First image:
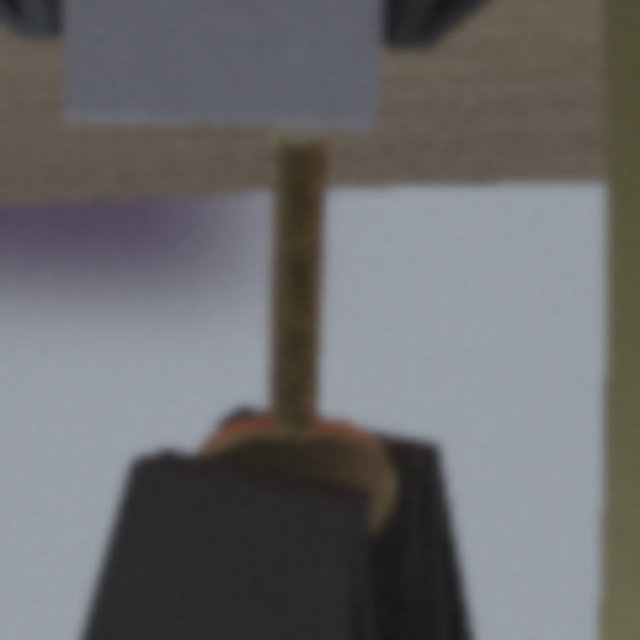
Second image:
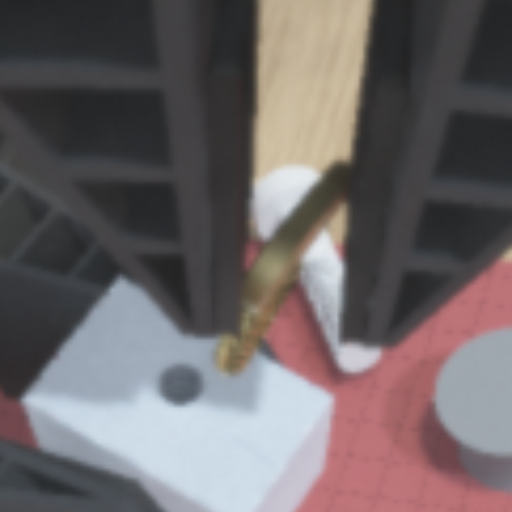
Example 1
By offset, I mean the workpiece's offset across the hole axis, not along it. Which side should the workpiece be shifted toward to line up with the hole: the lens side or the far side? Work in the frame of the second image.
the lens side
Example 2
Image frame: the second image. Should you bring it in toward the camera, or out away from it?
In toward the camera
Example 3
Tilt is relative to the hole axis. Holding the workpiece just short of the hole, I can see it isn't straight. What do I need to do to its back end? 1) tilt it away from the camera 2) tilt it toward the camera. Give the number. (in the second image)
1
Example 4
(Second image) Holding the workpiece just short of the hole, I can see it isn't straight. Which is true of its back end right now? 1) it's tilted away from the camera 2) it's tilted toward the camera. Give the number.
2
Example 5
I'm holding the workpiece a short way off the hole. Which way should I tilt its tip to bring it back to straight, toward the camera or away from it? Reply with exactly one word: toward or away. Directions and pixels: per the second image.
toward
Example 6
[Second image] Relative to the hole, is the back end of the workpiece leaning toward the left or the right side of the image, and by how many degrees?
Toward the right side, 11.4 degrees
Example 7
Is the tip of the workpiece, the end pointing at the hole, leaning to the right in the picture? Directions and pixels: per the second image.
No
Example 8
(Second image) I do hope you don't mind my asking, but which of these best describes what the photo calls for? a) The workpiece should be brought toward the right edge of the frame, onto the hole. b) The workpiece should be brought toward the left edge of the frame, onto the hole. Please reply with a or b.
b
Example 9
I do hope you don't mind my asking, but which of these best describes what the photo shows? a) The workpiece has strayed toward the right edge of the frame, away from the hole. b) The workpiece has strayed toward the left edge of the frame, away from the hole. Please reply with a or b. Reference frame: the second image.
a
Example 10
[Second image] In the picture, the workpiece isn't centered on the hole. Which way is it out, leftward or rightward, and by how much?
Rightward, 5.5 mm
